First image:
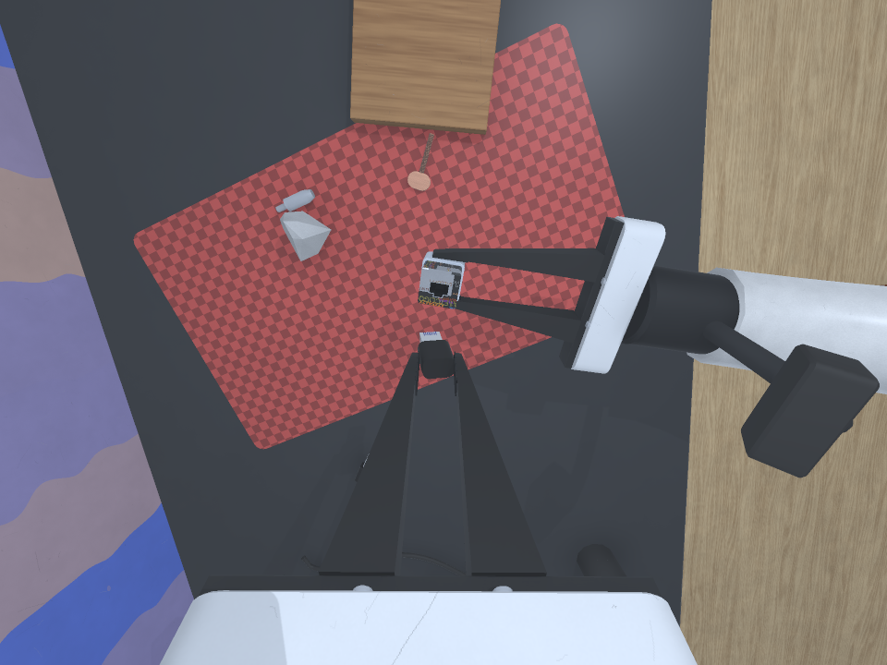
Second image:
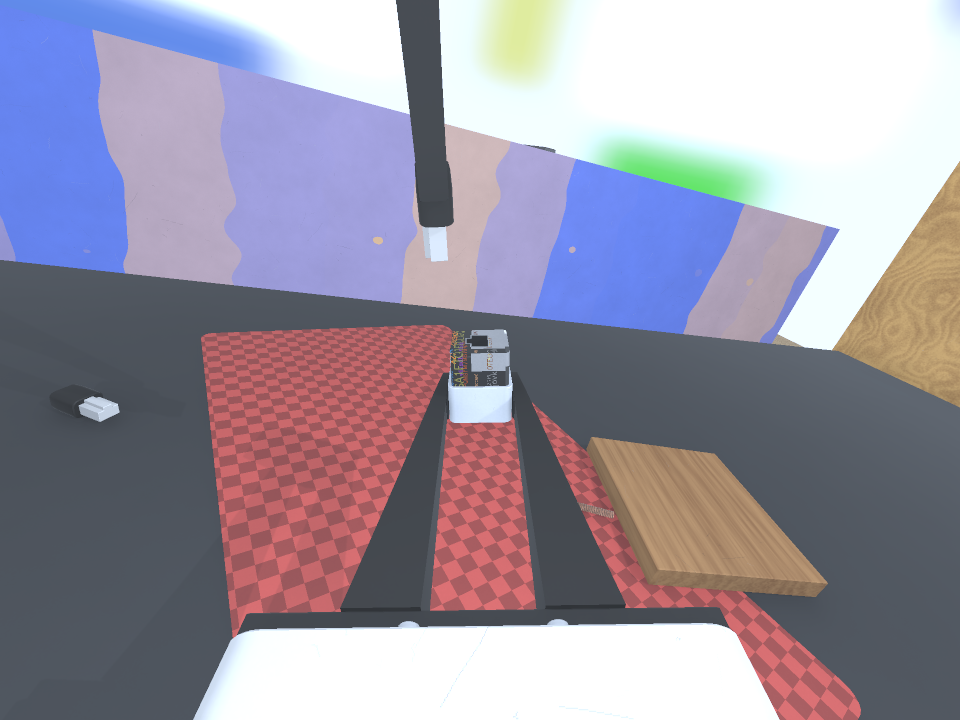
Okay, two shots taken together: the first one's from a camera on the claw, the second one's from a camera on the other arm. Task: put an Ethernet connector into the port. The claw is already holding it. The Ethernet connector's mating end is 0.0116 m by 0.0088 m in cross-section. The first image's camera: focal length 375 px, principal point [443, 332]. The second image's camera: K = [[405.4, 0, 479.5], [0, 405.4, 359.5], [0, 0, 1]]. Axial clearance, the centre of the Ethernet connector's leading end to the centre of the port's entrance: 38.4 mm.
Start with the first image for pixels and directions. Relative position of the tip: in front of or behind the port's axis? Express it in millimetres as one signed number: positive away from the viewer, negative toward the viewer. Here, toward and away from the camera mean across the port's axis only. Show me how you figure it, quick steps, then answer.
The first image: tip at [429, 336], port at [439, 288]
The second image: tip at [438, 254], port at [479, 340]
Let g be the gap along the axis, d the offset away from the first image's camera, and s the offset to the right in the first image
s ≈ 1.5 mm
In the first image it looks 28.7 mm out along the axis: 0.36 g + 0.93 d - 0.01 s = 28.7
In the second image it looks 35.2 mm out along the axis: 0.92 g + 0.03 d - 0.4 s = 35.2
Solving: g = 38.4 mm, d = 16.0 mm
Answer: +16.0

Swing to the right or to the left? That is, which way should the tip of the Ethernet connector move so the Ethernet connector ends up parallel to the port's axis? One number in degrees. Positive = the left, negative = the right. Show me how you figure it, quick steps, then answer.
Tip at [429, 336]
30 mm back along its center line: [437, 364]
If it were straight, that would be at [422, 363]
The difference has a component of 14.7 px to the right
At about 1.92 px/mm, that's 14.7 / 1.92 = 7.7 mm
Its back end leans asin(7.7 / 30) = 15° that way, so its tip points to the left
Answer: -15
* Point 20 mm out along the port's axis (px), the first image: [436, 300]
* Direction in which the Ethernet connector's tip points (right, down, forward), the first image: [-0.18, -0.47, 0.86]
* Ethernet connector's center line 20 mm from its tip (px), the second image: [435, 205]
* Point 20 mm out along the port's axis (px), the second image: [479, 297]
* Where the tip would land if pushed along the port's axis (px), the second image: [443, 341]
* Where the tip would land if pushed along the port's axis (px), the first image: [435, 310]

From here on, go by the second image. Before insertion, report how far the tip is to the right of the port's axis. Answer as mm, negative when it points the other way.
-16.1
